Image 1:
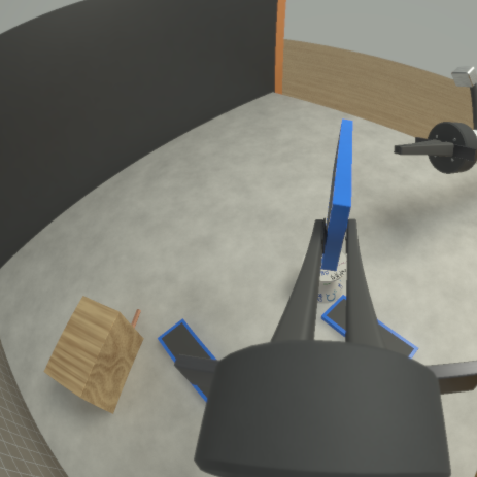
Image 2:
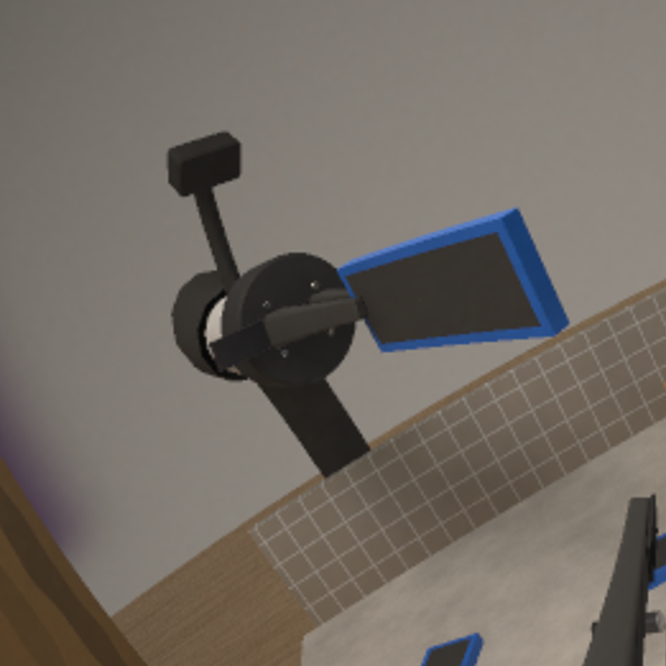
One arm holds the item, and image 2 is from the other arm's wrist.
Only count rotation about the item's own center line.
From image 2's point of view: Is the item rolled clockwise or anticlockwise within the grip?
anticlockwise
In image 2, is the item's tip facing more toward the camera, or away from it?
toward
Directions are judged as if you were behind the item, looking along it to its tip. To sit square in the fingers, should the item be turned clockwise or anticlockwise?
anticlockwise
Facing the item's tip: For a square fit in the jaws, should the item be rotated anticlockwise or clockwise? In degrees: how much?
11 degrees clockwise
